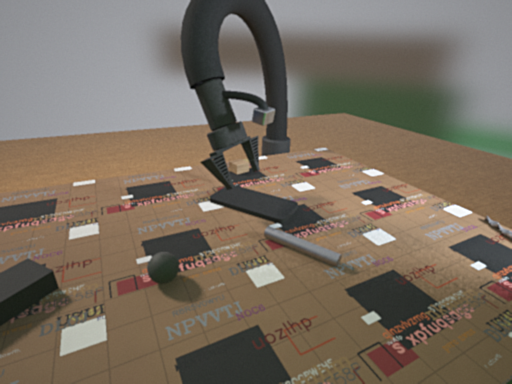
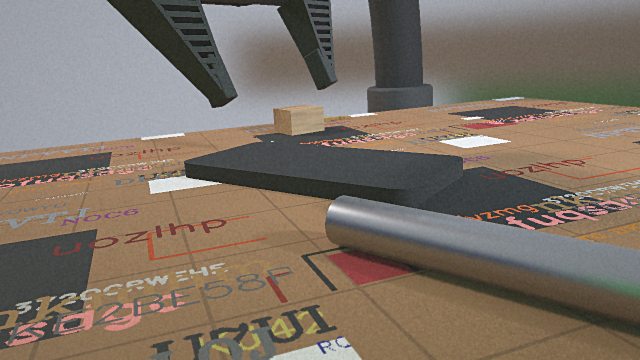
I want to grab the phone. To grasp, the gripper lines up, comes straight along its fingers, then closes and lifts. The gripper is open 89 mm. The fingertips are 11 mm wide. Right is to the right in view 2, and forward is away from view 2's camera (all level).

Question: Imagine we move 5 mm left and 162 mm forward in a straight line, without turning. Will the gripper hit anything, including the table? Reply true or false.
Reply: false
